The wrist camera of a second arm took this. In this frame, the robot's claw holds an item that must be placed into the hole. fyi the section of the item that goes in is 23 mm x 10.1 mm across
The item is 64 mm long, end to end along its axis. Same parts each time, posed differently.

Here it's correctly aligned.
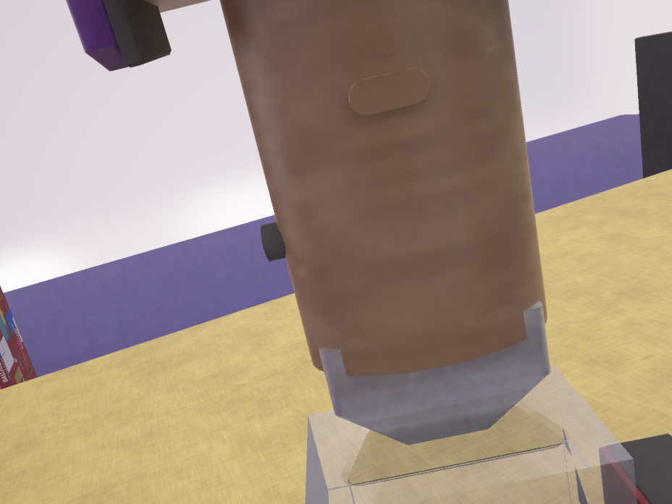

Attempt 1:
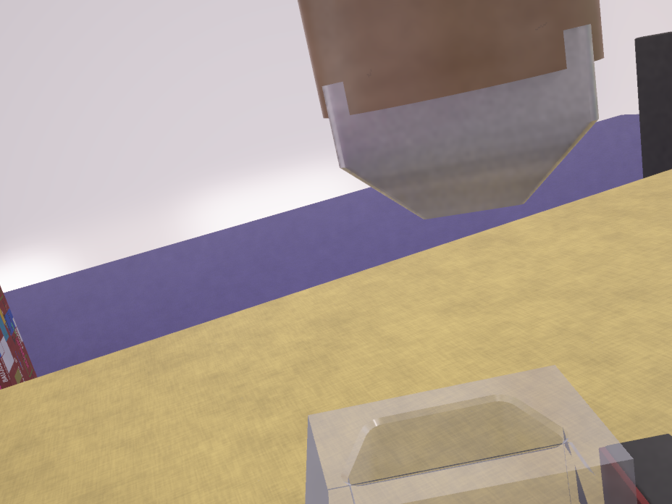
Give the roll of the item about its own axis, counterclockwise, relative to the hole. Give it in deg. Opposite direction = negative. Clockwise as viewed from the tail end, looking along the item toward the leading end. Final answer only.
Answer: -14

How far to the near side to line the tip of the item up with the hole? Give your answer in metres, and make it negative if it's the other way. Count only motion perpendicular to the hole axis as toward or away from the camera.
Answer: -0.0005

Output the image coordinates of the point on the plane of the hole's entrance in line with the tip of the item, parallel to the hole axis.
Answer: (507, 429)

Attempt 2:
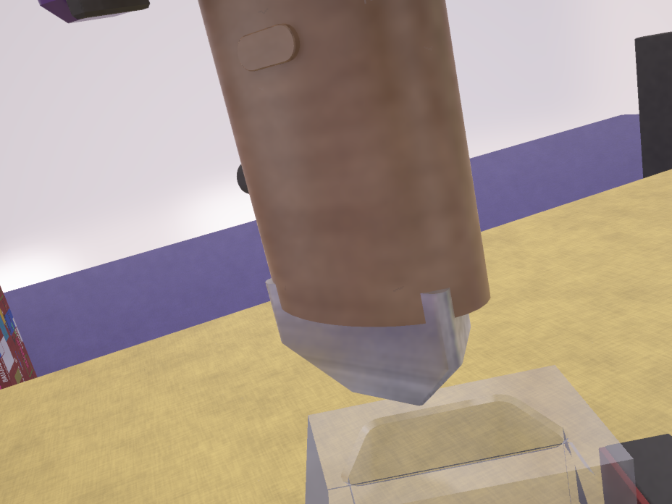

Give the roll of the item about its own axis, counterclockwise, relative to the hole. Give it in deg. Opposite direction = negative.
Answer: -39

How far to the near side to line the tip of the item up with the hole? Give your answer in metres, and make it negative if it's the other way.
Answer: 0.0002

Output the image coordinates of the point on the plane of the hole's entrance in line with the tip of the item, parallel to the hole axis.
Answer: (404, 439)

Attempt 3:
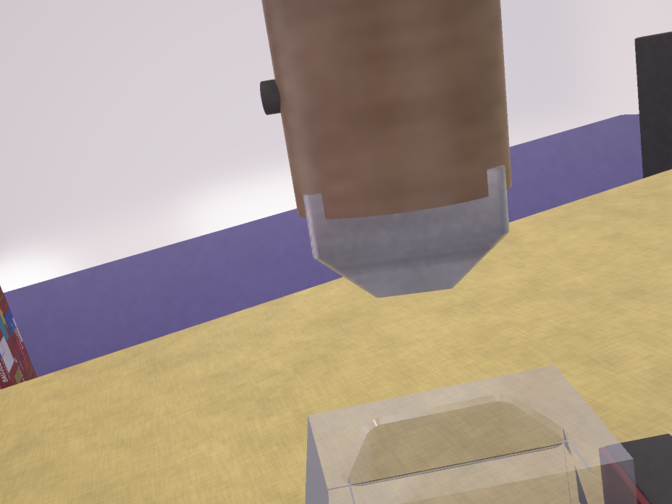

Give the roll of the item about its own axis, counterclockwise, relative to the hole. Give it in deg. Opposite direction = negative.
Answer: -3

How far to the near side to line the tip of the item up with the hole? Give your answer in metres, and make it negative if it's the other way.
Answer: 0.0114

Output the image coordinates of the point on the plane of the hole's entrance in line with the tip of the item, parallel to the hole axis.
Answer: (431, 384)

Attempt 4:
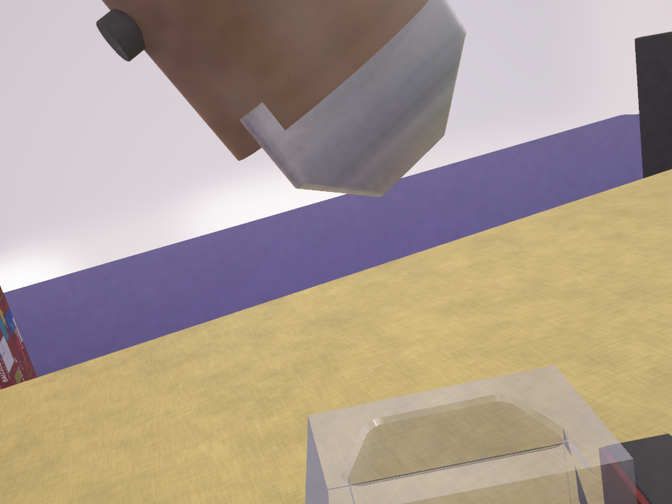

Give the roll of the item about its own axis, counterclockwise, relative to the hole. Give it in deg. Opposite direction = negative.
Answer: 24

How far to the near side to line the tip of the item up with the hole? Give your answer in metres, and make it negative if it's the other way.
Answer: 0.0018

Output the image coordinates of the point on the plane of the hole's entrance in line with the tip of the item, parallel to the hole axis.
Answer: (451, 423)

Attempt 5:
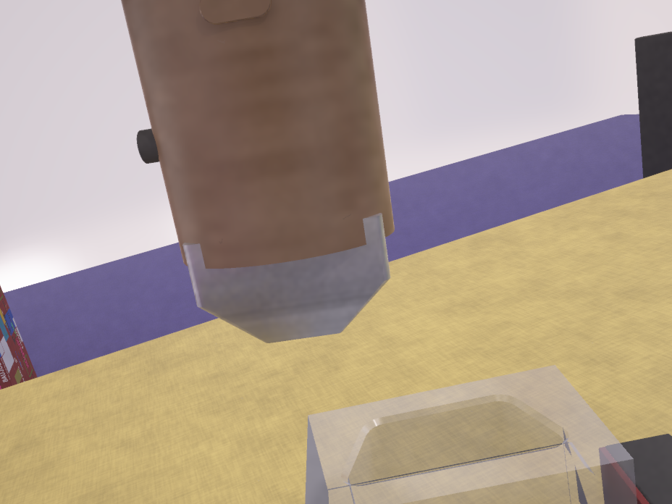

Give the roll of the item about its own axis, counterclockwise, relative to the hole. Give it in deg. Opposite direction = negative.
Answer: -1

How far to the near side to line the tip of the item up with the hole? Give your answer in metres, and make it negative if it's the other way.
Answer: 0.0102

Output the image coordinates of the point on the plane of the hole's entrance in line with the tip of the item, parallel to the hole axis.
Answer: (325, 412)

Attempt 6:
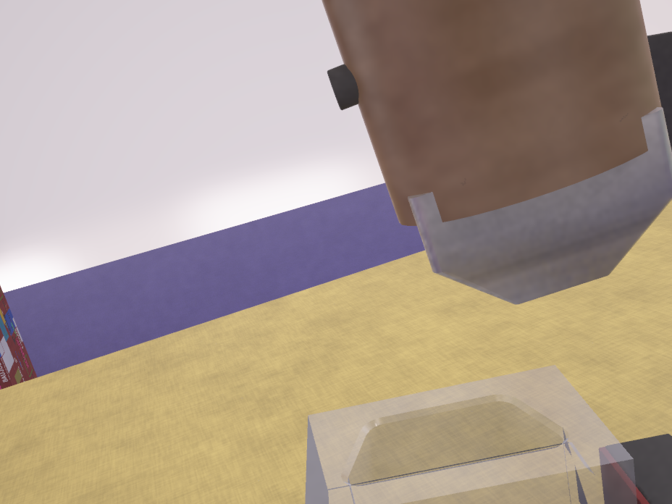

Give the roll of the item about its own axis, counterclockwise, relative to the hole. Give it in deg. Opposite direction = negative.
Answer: -3

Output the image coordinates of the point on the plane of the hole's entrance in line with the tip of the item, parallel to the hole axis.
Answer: (571, 421)

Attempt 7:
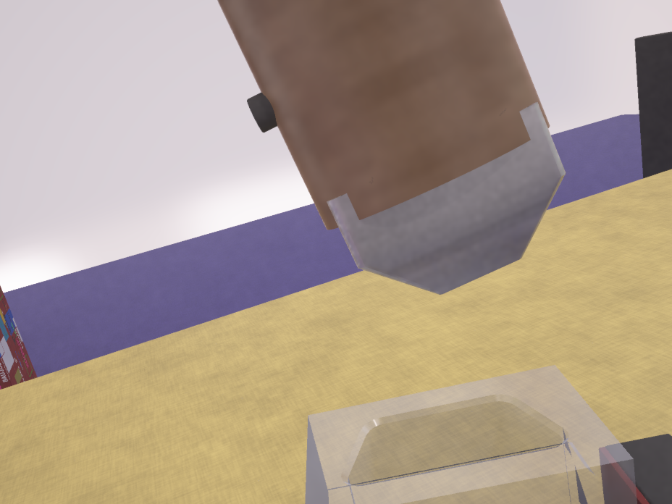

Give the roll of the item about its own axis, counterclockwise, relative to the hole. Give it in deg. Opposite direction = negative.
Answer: 1

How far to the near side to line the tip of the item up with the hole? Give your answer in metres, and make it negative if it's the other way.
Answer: 0.0039

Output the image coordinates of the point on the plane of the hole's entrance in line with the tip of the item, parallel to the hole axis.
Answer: (497, 408)
